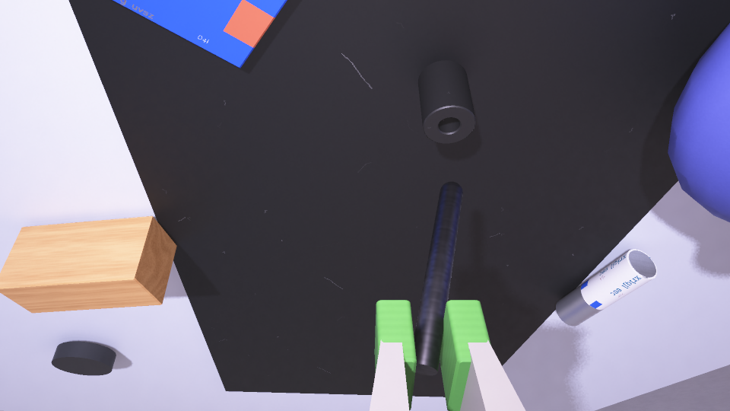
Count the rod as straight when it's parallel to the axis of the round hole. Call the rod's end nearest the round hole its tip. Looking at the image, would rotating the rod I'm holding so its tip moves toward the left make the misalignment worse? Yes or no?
No

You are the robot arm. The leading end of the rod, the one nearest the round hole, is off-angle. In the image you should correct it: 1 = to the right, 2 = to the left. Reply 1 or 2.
2

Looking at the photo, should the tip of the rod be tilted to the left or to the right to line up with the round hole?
To the left.

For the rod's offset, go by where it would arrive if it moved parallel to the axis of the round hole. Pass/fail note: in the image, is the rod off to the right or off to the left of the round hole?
Off to the left

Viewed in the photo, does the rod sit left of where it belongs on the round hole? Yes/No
Yes

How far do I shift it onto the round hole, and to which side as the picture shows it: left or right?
1.5 mm to the right

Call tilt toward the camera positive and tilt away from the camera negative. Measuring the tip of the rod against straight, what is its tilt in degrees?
-3°

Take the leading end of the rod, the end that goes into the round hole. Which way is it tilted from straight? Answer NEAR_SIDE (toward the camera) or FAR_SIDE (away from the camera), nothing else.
FAR_SIDE

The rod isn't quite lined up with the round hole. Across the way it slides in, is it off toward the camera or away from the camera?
toward

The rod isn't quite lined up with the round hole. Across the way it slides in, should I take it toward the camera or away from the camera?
away
